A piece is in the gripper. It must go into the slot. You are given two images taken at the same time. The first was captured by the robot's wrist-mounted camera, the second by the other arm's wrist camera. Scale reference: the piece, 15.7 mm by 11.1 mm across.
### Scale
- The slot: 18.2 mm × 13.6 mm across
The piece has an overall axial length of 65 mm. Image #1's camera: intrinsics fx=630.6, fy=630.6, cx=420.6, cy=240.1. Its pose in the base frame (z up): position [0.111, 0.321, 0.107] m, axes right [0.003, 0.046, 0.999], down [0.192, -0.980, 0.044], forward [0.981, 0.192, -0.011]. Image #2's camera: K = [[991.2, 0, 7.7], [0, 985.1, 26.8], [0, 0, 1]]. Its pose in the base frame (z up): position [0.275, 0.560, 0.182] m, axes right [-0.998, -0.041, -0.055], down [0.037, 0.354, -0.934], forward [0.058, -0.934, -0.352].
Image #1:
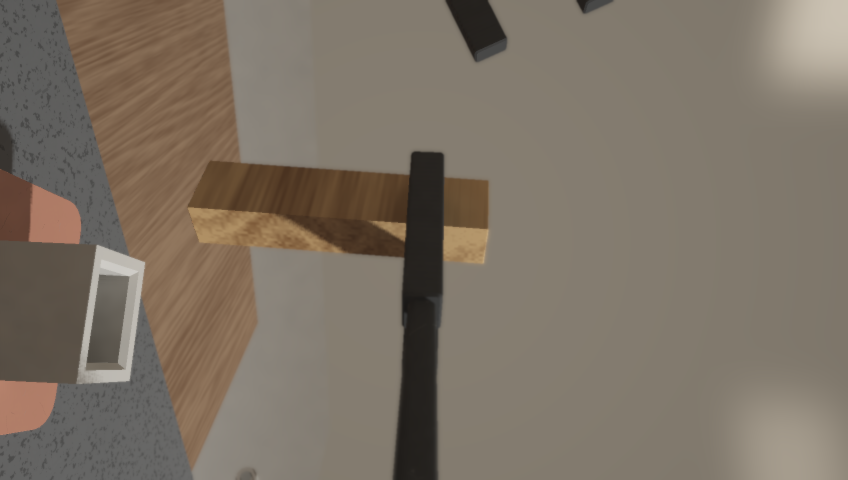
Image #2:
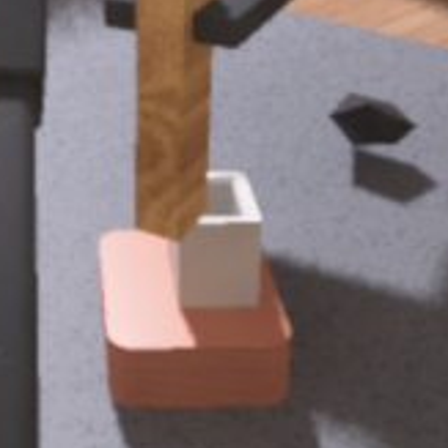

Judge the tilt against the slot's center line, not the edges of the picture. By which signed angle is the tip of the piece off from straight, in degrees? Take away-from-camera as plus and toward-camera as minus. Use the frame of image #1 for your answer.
+2°
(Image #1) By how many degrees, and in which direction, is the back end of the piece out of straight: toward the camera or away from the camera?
2°, toward the camera
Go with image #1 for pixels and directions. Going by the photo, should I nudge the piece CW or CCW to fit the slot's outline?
Nudge it 32° CCW.
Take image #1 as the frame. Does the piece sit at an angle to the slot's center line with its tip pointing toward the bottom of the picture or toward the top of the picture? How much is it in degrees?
2° up
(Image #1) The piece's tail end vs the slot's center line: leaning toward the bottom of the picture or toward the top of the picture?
Down
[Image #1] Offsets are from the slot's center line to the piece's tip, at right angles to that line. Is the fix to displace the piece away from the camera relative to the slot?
No
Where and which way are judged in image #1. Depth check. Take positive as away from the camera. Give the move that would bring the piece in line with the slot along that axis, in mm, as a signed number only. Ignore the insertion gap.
-18.2
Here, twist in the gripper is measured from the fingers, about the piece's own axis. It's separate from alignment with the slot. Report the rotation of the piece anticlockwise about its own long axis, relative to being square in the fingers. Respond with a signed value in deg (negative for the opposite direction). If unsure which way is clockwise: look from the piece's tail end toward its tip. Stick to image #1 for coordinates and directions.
0
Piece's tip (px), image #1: (203, 201)
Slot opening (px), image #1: (114, 317)
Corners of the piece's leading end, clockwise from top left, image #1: (209, 160), (219, 195), (198, 242), (186, 207)
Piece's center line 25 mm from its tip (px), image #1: (311, 208)
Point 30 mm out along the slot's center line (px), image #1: (263, 323)
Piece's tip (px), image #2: (171, 221)
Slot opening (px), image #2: (212, 196)
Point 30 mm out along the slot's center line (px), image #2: (214, 94)
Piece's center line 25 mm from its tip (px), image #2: (173, 125)
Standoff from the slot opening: 10.1 mm
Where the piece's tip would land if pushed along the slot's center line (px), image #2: (171, 257)
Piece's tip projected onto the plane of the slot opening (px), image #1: (160, 199)
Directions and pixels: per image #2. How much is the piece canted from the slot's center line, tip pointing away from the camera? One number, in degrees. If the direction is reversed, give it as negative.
-2
